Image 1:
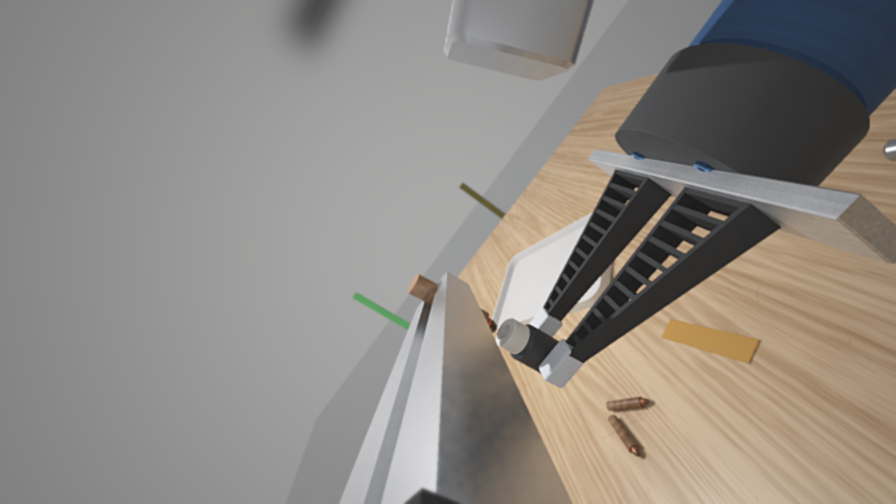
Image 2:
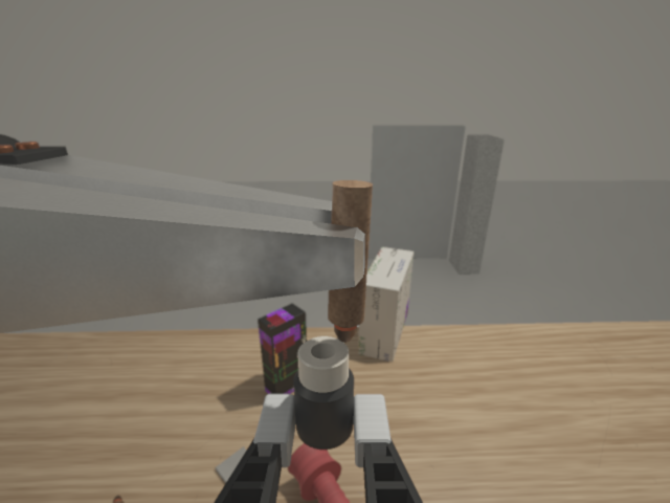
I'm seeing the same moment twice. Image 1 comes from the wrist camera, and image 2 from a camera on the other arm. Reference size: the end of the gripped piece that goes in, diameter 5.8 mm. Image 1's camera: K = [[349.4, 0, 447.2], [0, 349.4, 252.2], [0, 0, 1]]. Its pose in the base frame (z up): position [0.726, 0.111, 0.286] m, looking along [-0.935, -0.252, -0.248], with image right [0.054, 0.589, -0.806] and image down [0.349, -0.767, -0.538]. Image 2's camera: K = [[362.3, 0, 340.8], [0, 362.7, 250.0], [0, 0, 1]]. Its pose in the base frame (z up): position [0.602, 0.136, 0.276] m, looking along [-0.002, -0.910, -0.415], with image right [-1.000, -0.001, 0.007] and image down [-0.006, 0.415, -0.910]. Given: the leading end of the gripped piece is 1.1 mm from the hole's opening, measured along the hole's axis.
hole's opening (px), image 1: (504, 331)
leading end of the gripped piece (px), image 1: (495, 329)
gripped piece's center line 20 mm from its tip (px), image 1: (455, 306)
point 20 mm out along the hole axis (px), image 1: (464, 308)
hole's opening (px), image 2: (323, 350)
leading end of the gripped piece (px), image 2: (344, 338)
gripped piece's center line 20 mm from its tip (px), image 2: (348, 266)
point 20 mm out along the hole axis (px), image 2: (321, 278)
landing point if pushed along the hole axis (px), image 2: (344, 342)
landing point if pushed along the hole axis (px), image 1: (497, 330)

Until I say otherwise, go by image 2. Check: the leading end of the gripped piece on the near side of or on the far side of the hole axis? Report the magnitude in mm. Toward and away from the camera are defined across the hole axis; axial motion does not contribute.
3.4 mm to the far side

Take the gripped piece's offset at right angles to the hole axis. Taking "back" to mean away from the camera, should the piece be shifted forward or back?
forward

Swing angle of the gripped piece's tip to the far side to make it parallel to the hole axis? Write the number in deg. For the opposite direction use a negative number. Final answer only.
1

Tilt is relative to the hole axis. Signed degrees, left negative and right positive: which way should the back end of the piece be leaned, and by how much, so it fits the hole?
-2°

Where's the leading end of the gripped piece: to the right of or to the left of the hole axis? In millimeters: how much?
5.4 mm right

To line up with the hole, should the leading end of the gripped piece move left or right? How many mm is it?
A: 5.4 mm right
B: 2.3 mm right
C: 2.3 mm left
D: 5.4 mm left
D

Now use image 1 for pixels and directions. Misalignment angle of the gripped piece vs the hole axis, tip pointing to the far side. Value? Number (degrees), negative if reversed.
-3

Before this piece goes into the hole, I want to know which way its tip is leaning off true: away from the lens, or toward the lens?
Toward the lens
